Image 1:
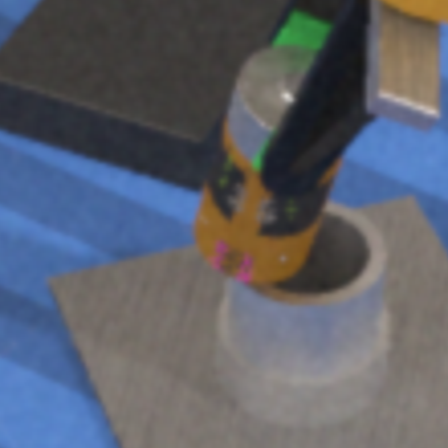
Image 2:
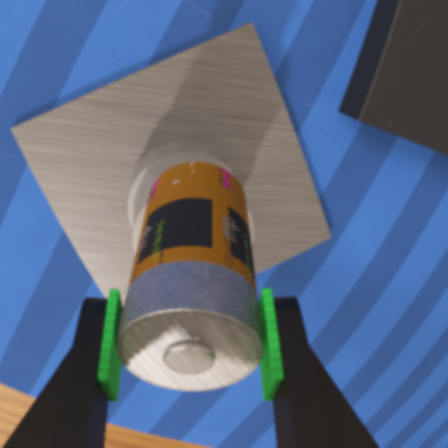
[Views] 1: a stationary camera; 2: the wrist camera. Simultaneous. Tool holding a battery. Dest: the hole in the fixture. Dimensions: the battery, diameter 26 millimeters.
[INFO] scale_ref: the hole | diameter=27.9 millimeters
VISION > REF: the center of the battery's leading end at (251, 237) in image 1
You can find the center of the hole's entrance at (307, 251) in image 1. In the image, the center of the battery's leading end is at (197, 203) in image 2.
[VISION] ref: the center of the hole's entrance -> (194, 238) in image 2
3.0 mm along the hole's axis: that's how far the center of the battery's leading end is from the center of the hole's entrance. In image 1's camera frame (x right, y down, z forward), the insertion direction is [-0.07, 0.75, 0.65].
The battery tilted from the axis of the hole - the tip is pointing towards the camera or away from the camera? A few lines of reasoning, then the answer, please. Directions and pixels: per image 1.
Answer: Tip at (251, 237)
10 mm back along its center line: (260, 209)
If it were straight, that would be at (252, 203)
The difference has a component of 4.7 px towards the camera
At about 3.08 px/mm, that's 4.7 / 3.08 = 1.5 mm
Its rear end leans asin(1.5 / 10) = 9° that way, so its tip points away from the camera
Final answer: away
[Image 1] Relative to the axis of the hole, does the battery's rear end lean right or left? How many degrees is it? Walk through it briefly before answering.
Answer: Tip at (251, 237)
10 mm back along its center line: (260, 209)
If it were straight, that would be at (252, 203)
The difference has a component of 8.6 px right
At about 4.62 px/mm, that's 8.6 / 4.62 = 1.9 mm
Its rear end leans asin(1.9 / 10) = 11° that way, so its tip points left
Final answer: 11 degrees right
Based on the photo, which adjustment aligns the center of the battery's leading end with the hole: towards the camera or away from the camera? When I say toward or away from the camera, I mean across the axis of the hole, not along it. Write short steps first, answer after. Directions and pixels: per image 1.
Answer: Image 1: tip at (251, 237), hole at (307, 251)
Image 2: tip at (197, 203), hole at (194, 238)
Let g be the gap along the axis, d the offset away from image 1's camera, and s the offset to the right in image 1
s ≈ -12.4 mm
In image 1 it looks 2.6 mm out along the axis: 0.73 g + 0.68 d + 0.01 s = 2.6
In image 2 it looks 3.2 mm across the axis (right is positive): 0.98 d - 0.2 s = 3.2
Solving: g = 3.0 mm, d = 0.7 mm
Final answer: towards
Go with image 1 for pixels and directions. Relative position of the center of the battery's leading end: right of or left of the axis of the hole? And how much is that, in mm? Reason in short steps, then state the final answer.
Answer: Tip at (251, 237), hole at (307, 251)
Gap along the axis ≈ 3.0 mm
Pushed straight in, it lands at (251, 247)
Its miss has a component of 56.4 px left
Scale that way ≈ 4.55 px/mm
Offset = 56.4 / 4.55 = 12.4 mm
Final answer: 12.4 mm left
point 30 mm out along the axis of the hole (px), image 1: (312, 148)
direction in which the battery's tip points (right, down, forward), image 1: [-0.26, 0.62, 0.74]
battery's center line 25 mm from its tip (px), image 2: (194, 265)
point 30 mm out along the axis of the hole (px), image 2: (210, 299)
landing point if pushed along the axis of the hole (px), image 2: (195, 198)
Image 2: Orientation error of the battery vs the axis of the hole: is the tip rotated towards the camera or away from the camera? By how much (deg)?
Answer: 9 degrees towards
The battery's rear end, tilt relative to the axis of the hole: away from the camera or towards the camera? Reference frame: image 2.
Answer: away
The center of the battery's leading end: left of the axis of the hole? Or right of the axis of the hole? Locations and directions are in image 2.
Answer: right
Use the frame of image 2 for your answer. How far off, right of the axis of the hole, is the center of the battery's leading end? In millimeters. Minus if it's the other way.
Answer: +3.5
